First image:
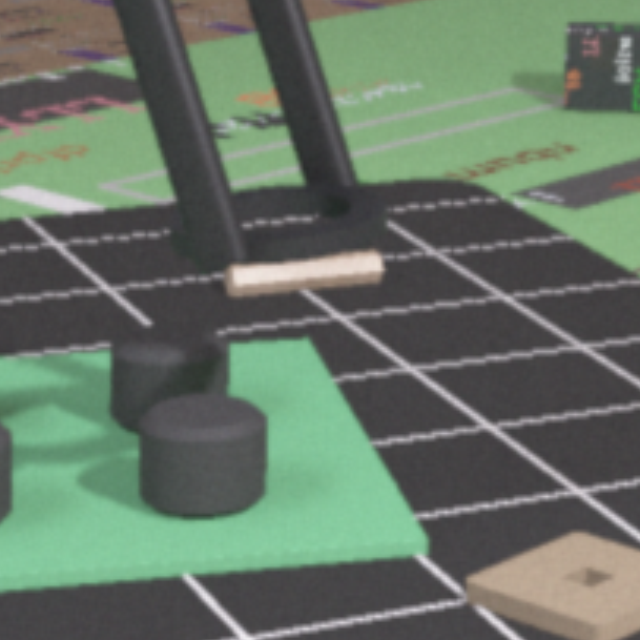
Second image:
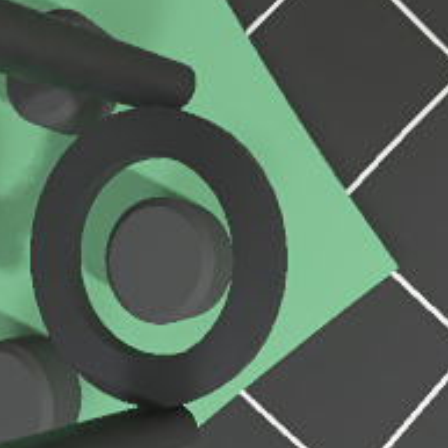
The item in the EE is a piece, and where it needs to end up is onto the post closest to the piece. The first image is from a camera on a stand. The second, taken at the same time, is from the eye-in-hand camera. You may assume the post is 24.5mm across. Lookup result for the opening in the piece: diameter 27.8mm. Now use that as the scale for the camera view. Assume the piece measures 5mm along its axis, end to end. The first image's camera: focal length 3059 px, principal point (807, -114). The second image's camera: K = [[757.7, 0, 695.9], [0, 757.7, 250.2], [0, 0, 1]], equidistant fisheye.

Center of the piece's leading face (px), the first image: (279, 235)
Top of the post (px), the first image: (203, 410)
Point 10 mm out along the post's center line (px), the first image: (204, 361)
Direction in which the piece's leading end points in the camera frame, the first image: [0.03, 0.99, 0.16]
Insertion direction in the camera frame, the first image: [-0.04, 0.99, 0.15]
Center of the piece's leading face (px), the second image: (158, 256)
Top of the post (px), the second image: (154, 260)
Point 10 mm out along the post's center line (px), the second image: (135, 261)
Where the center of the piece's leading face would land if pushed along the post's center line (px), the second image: (225, 256)
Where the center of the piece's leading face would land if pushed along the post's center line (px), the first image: (276, 420)
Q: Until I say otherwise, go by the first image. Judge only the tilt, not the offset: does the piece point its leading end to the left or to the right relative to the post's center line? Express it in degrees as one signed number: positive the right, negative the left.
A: 4.3
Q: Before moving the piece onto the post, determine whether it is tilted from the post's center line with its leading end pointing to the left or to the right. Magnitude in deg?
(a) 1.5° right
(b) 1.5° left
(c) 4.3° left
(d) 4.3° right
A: d
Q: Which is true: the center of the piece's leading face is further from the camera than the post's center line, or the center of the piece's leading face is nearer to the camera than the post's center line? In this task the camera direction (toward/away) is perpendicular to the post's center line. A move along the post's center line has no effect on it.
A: Nearer
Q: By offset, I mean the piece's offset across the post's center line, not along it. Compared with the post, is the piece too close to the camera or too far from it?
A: Too close
